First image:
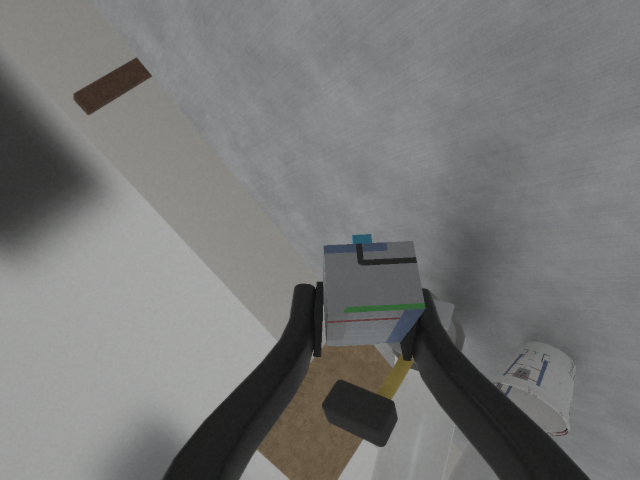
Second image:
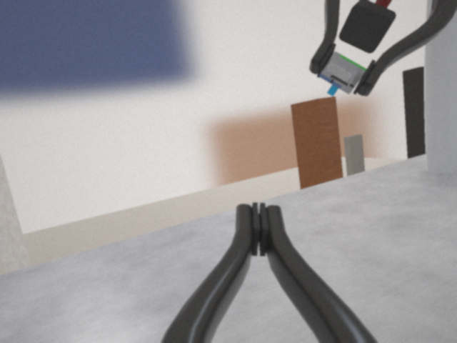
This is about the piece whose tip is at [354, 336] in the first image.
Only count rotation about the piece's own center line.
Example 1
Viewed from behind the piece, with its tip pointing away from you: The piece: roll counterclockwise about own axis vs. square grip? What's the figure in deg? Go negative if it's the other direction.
5.6

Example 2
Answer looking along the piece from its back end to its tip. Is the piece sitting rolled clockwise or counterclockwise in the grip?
counterclockwise

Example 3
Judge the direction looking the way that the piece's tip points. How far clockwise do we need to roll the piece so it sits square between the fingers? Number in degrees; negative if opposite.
5.6

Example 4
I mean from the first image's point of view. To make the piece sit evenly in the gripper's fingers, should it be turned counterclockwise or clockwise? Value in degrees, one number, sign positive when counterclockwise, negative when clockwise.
-5.6

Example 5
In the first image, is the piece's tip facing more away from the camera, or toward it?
away
